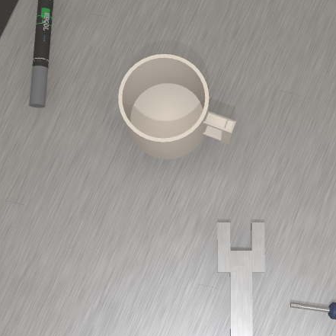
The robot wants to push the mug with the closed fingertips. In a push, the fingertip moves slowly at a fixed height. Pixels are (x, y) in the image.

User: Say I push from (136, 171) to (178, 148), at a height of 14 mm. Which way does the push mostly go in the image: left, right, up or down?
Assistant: right

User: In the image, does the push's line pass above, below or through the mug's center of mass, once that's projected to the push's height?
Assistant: Below it

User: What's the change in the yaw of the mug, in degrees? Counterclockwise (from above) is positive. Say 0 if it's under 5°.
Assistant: 19
